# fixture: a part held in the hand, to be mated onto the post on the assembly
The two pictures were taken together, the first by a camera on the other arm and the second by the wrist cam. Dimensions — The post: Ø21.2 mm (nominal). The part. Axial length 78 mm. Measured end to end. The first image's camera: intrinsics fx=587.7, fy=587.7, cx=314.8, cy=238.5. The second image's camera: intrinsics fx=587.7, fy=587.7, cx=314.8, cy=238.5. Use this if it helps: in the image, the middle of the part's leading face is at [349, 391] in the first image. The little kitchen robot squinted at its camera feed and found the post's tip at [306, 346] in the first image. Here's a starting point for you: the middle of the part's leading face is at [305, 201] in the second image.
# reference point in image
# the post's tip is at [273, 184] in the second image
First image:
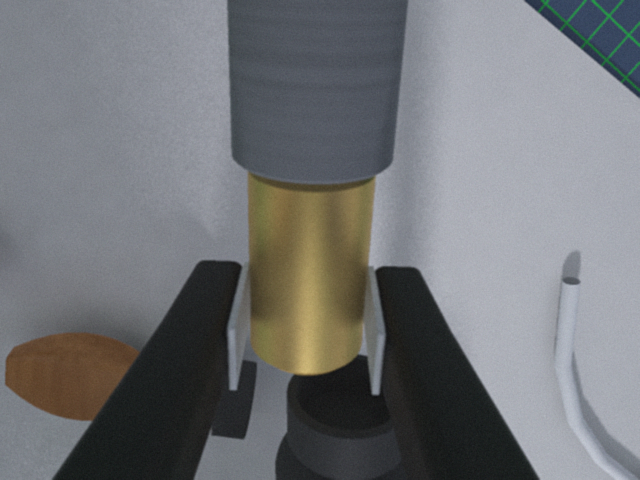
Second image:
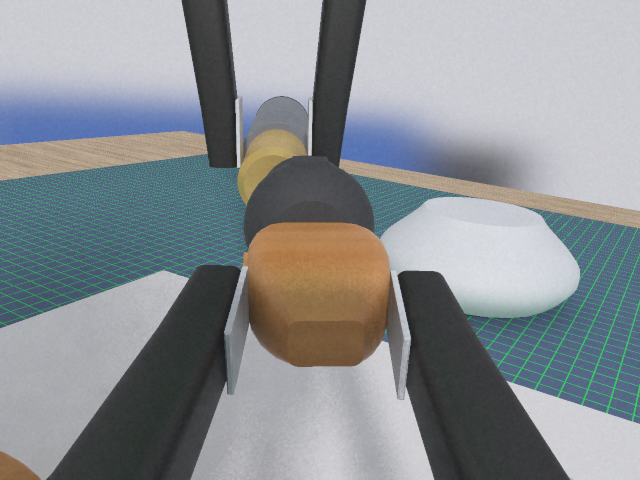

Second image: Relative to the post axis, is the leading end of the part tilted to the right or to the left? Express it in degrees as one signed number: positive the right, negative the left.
-1

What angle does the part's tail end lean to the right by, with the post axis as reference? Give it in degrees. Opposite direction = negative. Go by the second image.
1

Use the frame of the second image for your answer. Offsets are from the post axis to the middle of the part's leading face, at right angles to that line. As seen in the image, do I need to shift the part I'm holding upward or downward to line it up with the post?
upward

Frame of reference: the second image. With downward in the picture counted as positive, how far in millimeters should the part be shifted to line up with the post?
-2.0 mm
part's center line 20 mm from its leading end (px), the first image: [346, 463]
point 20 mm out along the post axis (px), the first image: [303, 425]
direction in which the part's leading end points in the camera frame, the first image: [0.01, -0.90, -0.44]
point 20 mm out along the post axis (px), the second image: [270, 202]
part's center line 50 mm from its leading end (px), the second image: [315, 272]
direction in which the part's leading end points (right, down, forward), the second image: [-0.05, -0.33, 0.94]
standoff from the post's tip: 12.1 mm
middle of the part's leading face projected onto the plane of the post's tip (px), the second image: [304, 190]
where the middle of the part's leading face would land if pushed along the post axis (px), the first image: [353, 342]
